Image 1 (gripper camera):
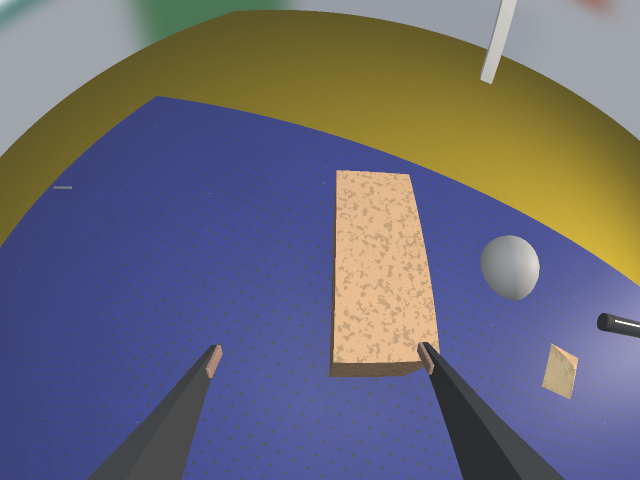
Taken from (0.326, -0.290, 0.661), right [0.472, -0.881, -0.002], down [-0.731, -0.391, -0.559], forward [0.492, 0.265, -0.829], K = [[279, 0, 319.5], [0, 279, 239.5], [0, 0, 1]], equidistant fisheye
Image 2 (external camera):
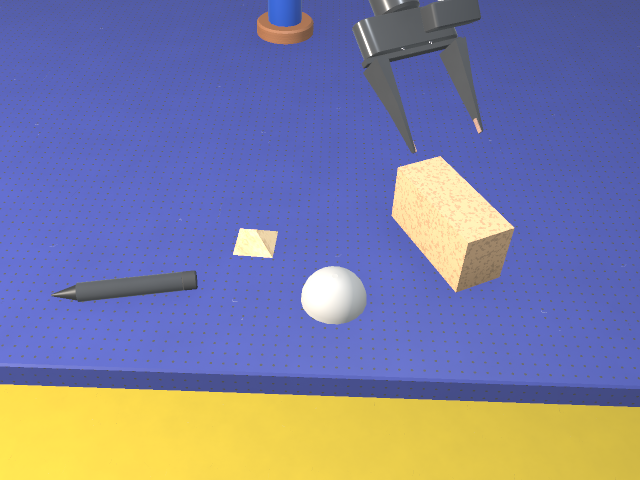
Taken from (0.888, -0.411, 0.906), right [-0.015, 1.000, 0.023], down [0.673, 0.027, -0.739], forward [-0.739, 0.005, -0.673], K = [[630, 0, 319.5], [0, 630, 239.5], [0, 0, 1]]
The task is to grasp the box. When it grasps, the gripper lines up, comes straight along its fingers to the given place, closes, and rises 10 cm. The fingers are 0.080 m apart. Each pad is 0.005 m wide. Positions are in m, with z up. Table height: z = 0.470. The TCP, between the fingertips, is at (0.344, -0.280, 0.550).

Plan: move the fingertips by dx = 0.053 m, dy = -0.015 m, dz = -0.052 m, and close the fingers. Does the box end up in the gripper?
Yes.

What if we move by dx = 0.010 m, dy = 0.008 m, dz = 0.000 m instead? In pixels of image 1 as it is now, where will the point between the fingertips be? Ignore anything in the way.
(314, 323)

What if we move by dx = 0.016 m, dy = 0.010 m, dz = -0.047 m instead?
(318, 335)

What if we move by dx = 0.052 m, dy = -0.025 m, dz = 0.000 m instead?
(421, 274)

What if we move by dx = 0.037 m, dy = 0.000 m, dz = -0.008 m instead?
(356, 286)

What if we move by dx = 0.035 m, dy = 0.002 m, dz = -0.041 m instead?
(345, 311)

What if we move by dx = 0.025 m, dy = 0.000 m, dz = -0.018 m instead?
(344, 314)

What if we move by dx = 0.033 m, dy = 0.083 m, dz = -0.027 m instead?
(226, 244)
